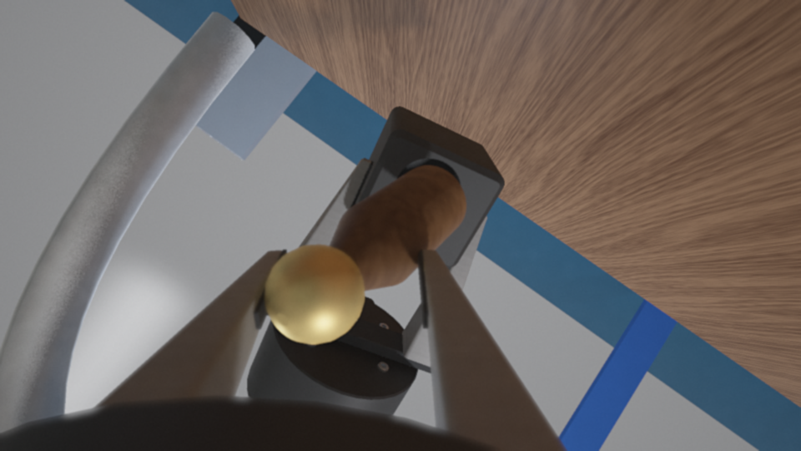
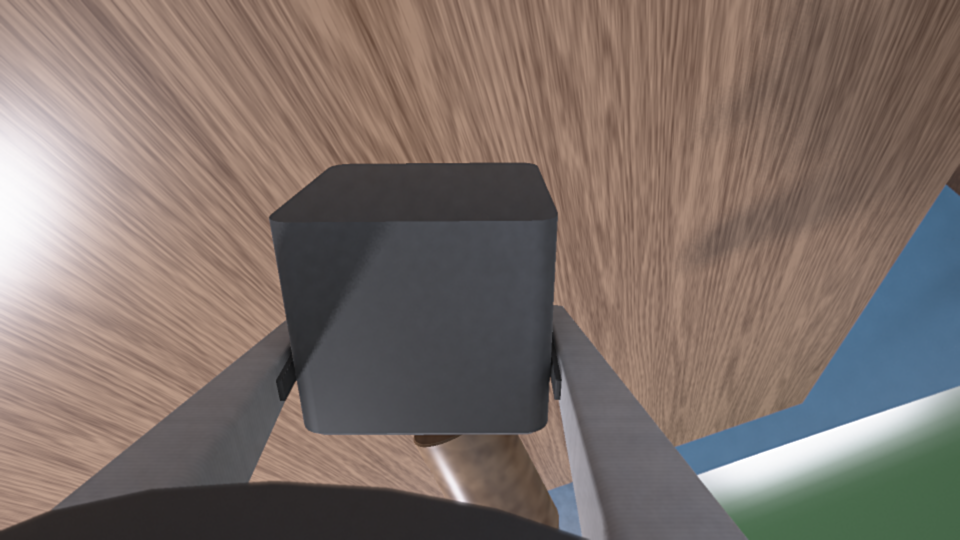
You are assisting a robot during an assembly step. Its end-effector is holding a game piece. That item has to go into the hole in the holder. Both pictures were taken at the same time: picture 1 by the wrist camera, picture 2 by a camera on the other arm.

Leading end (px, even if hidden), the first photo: (432, 200)
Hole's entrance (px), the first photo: (427, 190)
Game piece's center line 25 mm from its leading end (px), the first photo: (395, 229)
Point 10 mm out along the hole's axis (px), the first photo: (429, 201)
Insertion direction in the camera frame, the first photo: [-0.01, -0.44, 0.90]
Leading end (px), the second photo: (454, 415)
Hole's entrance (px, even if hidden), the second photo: (446, 362)
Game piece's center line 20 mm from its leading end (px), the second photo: (489, 479)
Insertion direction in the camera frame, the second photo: [-0.01, -0.92, -0.39]
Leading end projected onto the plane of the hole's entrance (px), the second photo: (452, 354)
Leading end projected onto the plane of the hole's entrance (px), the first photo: (428, 181)
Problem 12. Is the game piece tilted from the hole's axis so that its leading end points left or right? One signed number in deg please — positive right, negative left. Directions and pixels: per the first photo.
28
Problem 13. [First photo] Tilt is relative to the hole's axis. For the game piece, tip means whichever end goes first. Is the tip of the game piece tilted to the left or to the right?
The tip is tilted to the right.
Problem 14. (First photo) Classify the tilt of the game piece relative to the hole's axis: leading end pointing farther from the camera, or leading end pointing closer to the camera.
Farther
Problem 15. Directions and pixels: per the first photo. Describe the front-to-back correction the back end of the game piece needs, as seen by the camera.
Leaning away from the camera
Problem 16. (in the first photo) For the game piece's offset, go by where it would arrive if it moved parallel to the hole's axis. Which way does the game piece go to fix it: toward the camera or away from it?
Away from the camera, 3.5 mm.
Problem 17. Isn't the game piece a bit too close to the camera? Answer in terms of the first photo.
Yes
